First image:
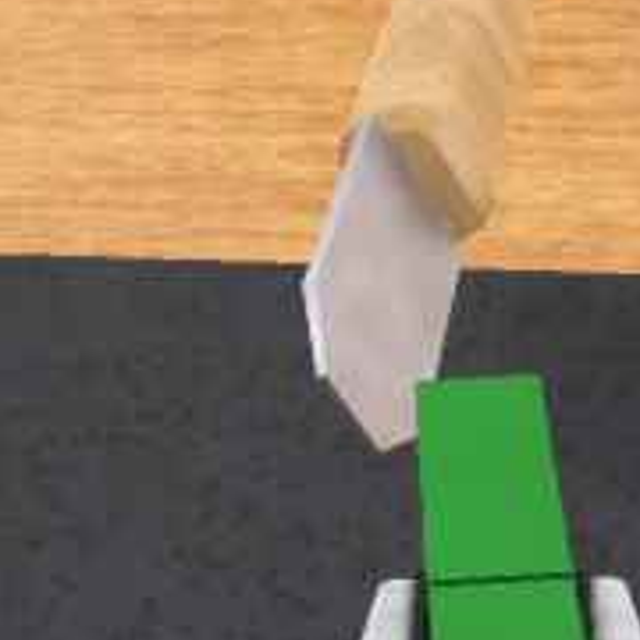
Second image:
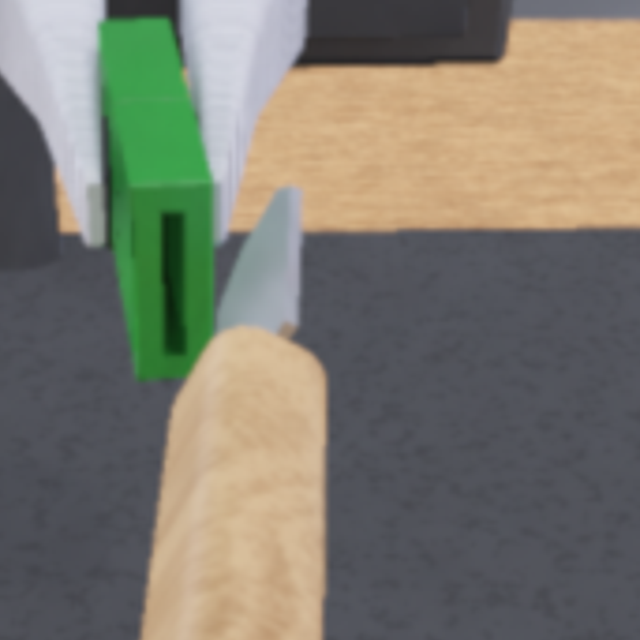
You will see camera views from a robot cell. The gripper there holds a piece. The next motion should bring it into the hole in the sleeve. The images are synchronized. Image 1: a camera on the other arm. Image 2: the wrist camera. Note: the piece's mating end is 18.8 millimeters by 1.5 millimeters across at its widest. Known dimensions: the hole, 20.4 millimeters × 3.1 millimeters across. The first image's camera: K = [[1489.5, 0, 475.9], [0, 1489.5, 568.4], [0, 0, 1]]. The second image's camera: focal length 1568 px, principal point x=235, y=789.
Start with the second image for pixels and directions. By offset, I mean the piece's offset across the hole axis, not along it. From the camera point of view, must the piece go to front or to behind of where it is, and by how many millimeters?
To behind, 6.1 mm

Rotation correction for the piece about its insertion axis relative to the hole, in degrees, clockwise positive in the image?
-27

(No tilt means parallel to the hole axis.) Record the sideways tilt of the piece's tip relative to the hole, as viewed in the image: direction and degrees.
Right, 10°

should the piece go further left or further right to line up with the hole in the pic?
further left

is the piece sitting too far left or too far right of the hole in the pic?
too far right

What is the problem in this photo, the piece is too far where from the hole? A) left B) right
B
